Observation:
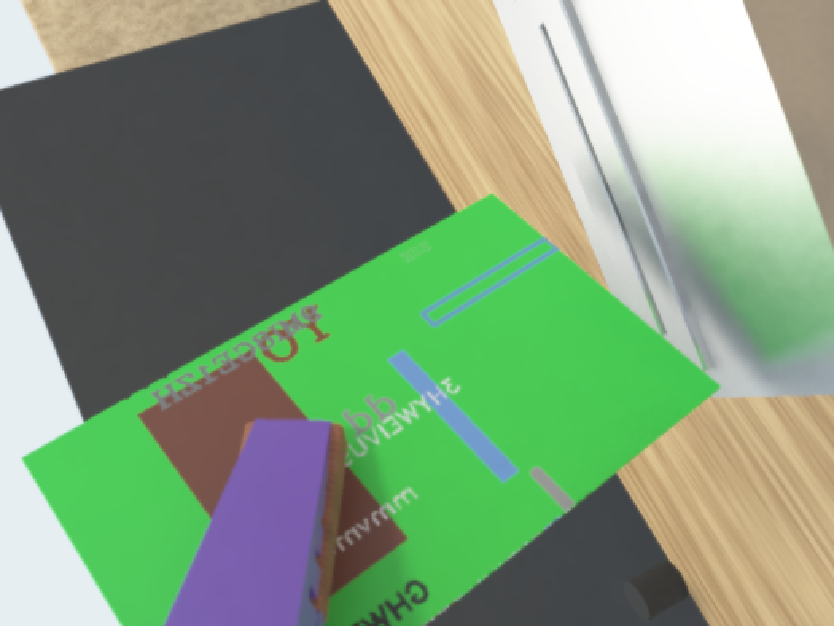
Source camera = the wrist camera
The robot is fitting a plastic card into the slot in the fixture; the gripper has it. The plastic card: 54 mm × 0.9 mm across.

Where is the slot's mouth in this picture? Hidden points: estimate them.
(604, 183)

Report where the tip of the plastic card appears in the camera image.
(597, 282)

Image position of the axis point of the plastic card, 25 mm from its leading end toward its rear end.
(482, 358)

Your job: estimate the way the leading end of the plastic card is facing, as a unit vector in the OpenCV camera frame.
[0.76, -0.52, 0.39]

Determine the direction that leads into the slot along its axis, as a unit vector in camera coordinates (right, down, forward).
[0.87, -0.40, 0.30]

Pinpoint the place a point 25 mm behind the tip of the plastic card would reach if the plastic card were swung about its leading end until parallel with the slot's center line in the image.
(466, 340)

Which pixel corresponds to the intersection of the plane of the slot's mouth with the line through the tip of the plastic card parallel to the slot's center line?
(634, 266)

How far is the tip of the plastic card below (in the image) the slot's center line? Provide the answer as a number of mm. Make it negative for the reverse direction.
14.7

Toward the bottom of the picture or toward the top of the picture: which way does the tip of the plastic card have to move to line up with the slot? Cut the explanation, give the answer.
up

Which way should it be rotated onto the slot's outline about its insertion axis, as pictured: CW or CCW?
CW

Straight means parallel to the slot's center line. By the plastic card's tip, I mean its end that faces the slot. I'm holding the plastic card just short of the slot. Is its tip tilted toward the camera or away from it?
Away from the camera.

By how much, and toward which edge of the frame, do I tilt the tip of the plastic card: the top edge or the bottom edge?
8° toward the bottom edge

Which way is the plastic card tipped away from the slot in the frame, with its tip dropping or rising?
rising
